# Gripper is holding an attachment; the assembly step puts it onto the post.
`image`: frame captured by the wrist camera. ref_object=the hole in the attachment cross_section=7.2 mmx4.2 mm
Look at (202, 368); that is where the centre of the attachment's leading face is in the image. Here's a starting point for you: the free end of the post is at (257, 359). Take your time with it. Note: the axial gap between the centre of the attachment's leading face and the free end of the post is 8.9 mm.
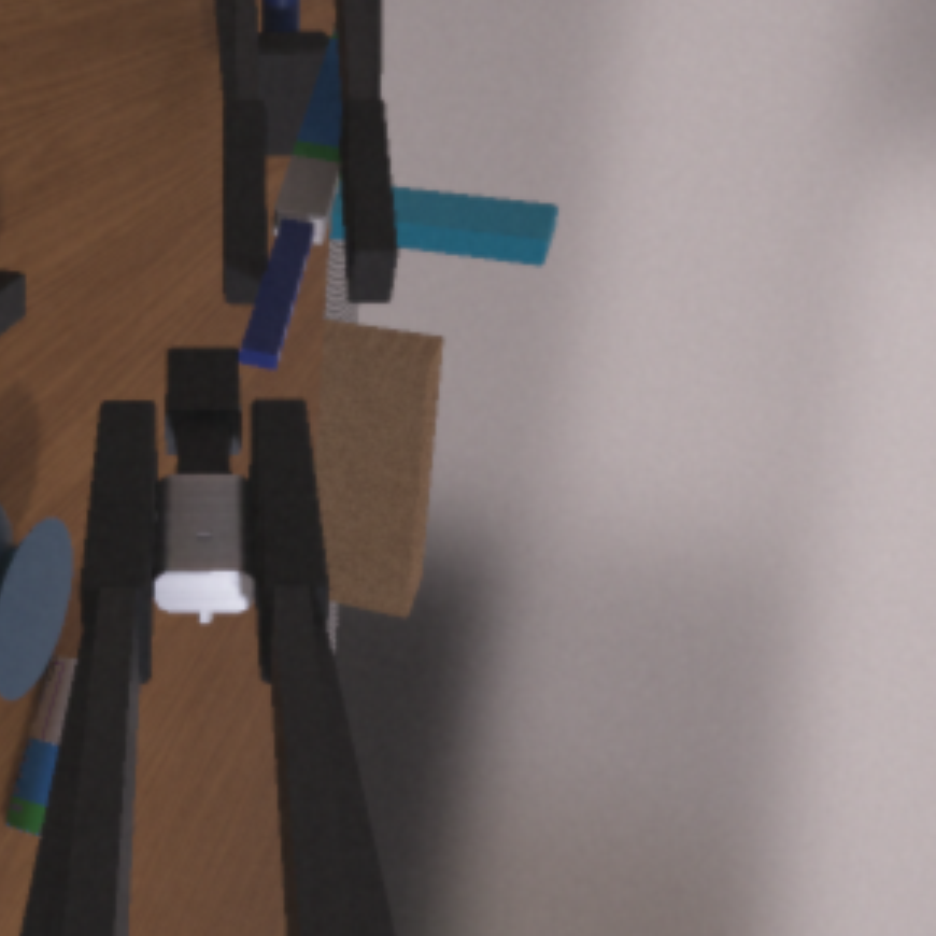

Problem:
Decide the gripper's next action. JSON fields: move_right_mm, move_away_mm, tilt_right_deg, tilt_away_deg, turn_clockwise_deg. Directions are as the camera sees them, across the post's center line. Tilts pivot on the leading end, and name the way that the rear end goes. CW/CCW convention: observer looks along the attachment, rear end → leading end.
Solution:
{"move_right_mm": 8.5, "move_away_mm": 3.0, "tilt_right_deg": -12, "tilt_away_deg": 13, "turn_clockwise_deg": 3}
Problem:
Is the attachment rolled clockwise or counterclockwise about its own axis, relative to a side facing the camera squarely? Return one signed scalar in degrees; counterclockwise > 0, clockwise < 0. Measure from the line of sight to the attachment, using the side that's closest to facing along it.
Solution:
0
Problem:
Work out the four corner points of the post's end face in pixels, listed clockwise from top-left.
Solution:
(239, 348), (277, 355), (275, 370), (238, 363)
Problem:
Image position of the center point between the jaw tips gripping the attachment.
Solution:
(203, 445)
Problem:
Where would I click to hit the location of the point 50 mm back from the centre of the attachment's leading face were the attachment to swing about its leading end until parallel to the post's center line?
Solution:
(114, 622)
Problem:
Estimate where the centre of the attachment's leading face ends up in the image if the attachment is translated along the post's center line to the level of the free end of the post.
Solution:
(215, 332)
